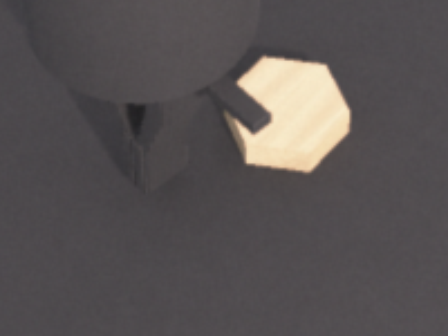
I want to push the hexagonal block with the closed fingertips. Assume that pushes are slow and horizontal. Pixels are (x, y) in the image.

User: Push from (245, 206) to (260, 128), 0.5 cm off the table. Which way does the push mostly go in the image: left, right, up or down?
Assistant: up

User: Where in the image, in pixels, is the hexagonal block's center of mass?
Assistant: (286, 113)

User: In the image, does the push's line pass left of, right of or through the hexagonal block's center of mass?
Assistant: Left of it

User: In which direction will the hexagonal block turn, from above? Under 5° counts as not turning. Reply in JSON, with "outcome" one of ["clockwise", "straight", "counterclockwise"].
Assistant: {"outcome": "clockwise"}
